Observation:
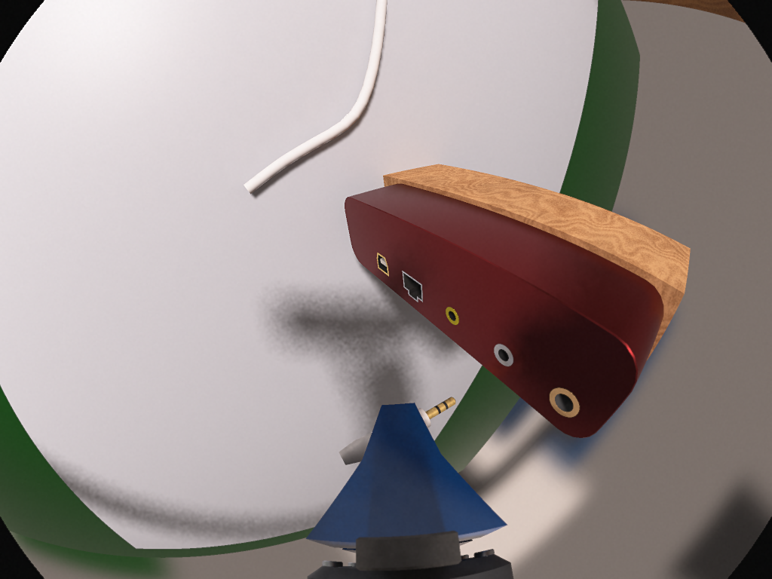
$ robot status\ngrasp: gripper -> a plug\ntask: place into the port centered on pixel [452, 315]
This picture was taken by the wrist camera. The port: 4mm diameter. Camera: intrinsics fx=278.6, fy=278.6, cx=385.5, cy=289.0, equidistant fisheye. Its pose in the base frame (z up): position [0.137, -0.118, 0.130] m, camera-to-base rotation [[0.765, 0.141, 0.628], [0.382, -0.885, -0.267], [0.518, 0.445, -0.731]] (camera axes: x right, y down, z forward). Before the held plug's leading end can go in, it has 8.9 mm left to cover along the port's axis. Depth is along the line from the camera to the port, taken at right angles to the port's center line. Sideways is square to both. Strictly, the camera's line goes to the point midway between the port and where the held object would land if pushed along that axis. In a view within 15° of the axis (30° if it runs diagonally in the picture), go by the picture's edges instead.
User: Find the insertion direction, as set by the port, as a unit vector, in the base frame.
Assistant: [0.83, 0.56, 0.00]
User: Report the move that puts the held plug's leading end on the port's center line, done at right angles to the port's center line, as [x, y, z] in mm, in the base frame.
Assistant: [-16.9, 25.0, -13.7]
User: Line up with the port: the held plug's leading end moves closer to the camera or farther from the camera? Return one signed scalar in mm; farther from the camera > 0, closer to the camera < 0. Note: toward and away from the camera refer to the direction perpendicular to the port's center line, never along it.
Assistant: -19
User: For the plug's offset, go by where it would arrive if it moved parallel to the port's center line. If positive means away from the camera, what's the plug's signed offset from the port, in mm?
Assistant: +19 mm
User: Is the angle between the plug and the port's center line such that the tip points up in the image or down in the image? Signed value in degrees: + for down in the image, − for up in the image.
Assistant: 4
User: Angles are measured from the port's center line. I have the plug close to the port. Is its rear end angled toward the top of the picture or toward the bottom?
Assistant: Top
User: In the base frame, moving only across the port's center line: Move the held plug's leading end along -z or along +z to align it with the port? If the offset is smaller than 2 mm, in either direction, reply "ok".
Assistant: -z
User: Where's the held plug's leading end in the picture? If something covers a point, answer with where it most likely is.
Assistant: [453, 400]
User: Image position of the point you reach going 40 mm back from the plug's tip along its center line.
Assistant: [362, 449]
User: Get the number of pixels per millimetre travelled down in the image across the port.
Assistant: 2.8
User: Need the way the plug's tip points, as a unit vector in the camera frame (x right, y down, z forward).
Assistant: [0.87, -0.32, 0.37]
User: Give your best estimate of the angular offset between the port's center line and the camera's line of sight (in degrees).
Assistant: 59 degrees
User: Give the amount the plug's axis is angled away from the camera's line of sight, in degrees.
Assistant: 66 degrees
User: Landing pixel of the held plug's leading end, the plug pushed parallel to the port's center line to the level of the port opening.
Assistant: [470, 388]
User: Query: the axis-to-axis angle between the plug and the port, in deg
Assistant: 4 degrees
